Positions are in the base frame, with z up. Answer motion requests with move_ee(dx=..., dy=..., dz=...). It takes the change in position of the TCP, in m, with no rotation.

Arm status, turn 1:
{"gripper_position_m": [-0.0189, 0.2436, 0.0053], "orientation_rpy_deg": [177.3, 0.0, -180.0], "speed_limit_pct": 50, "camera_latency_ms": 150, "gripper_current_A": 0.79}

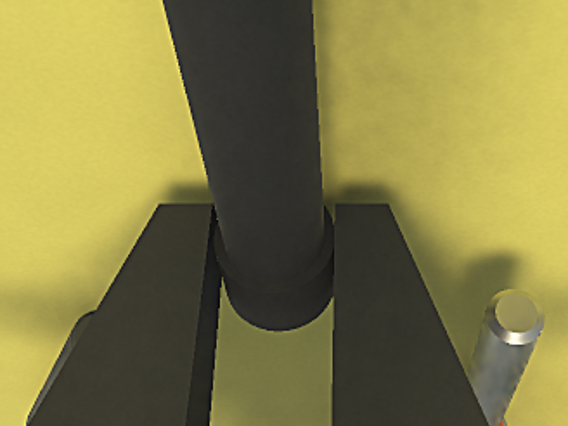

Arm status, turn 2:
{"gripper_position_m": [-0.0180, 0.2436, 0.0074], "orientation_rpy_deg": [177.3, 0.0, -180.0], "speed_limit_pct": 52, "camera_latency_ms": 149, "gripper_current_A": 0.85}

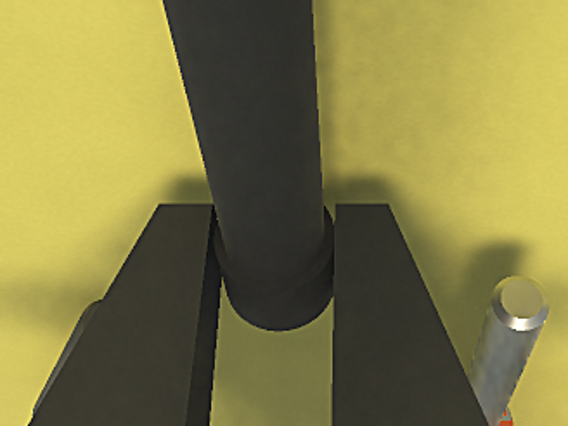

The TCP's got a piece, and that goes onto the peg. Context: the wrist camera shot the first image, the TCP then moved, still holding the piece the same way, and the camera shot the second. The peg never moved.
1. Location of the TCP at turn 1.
[-0.0189, 0.2436, 0.0053]
